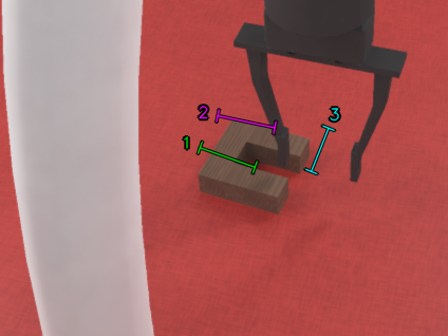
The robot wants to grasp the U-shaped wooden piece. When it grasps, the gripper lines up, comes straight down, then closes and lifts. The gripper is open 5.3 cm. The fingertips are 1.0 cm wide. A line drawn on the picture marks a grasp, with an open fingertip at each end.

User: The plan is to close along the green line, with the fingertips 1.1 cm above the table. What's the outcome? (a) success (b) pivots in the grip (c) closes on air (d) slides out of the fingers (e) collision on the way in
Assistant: a
